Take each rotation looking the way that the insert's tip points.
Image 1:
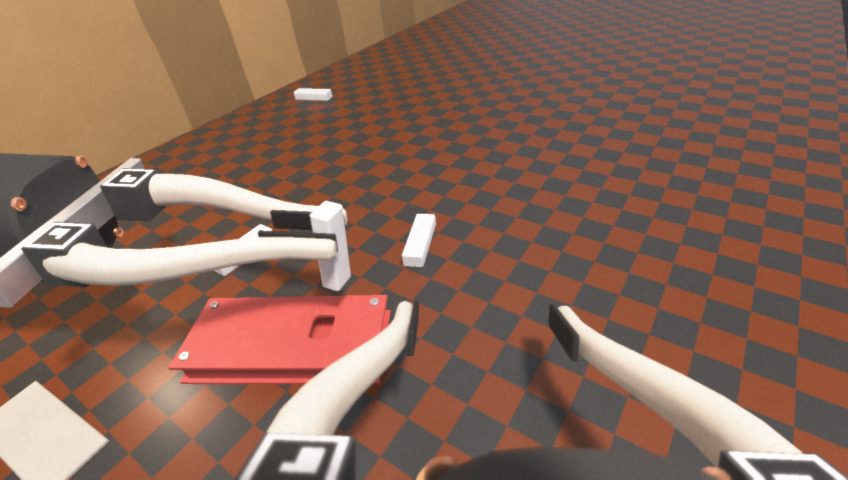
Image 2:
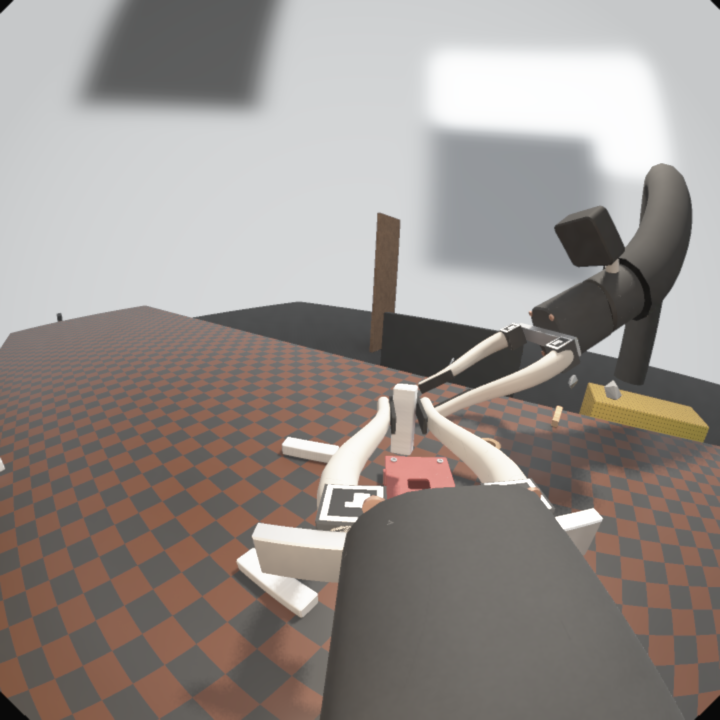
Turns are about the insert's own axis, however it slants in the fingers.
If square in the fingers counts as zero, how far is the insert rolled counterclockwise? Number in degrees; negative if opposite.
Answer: -18

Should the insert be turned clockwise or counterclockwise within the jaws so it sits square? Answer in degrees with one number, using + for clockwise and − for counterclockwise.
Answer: -18
